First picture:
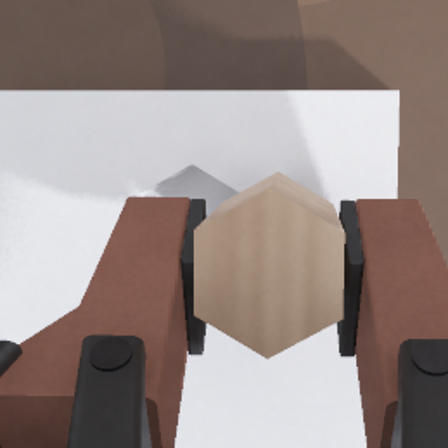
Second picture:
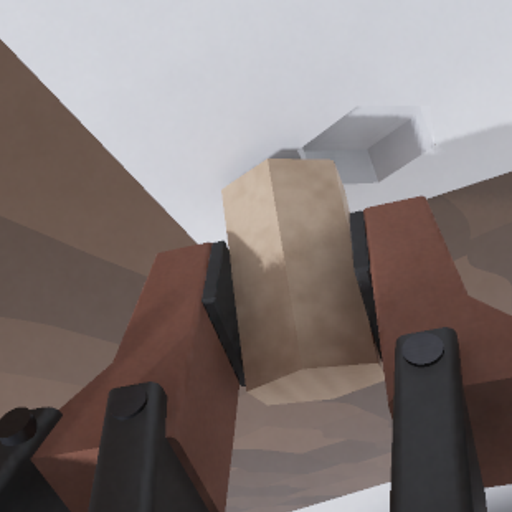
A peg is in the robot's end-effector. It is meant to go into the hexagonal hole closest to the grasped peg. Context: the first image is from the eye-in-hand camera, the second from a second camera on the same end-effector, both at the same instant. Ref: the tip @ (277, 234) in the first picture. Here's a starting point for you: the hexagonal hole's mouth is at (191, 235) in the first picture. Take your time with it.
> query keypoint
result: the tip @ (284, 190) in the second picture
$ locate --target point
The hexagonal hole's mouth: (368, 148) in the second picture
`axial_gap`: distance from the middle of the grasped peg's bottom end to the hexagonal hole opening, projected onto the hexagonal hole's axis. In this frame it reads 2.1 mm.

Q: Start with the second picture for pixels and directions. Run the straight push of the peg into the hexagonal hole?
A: No. Tilt the peg's back end 4 degrees to the right, pivoting on its tip. Move the peg 16 mm to the right and 2 mm nearer to the camera. Then slide it straight in.
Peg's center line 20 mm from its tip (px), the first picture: (272, 255)
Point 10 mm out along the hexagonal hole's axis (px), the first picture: (178, 244)
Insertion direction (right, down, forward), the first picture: [0.13, -0.07, 0.99]
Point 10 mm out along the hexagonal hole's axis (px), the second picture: (386, 197)
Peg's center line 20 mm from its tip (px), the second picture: (303, 297)
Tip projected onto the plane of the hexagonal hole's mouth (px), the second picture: (282, 179)
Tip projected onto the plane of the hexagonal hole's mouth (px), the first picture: (278, 233)
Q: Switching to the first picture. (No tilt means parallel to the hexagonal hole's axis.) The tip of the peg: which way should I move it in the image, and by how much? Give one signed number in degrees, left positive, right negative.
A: -4°
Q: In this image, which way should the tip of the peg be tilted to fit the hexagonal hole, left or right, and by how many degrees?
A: Right, 4 degrees
